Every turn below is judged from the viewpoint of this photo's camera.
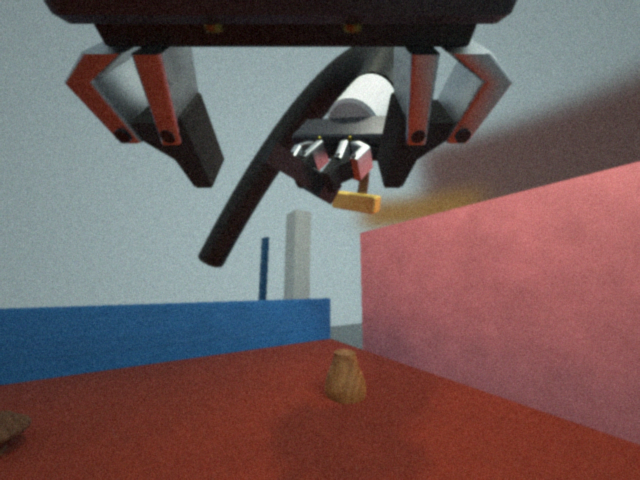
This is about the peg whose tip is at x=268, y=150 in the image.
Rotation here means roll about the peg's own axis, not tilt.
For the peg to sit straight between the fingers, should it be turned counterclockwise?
Yes
